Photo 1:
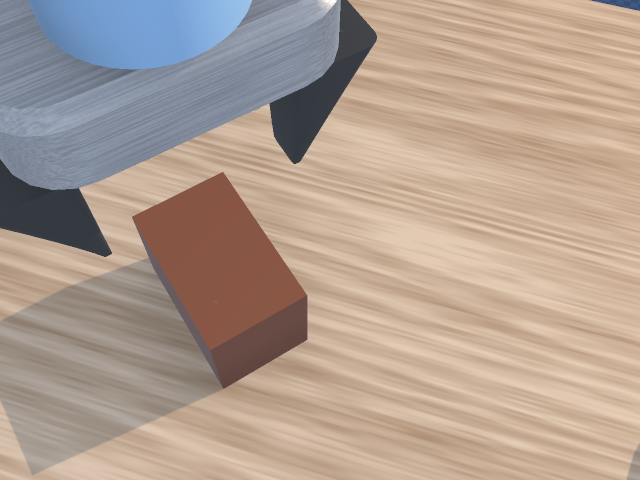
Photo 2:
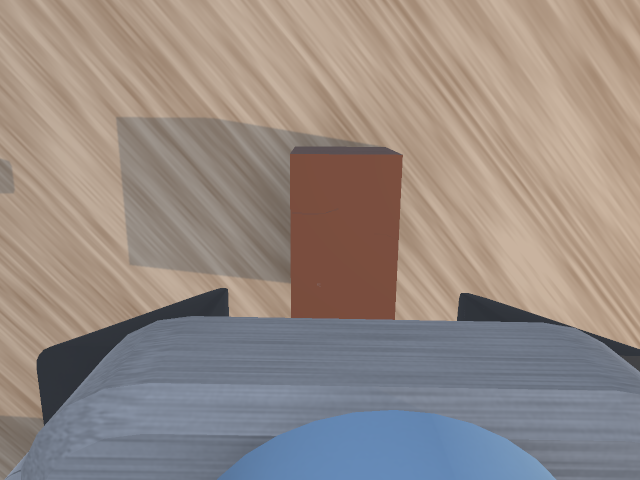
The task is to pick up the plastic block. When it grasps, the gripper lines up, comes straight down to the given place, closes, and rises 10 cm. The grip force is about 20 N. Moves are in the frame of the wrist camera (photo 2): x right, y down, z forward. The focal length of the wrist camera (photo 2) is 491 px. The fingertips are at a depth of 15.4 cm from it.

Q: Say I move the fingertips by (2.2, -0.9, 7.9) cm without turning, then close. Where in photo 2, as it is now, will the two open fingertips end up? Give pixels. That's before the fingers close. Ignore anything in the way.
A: (305, 267) and (456, 270)

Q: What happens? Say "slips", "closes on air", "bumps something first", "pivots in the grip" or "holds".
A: bumps something first

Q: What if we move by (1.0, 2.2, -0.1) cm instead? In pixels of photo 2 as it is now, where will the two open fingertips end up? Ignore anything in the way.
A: (260, 381) and (489, 385)

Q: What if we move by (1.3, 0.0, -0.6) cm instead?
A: (266, 313) and (503, 318)

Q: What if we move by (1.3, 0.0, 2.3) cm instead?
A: (275, 301) and (474, 305)

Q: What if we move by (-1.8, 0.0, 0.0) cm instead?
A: (170, 310) and (399, 315)
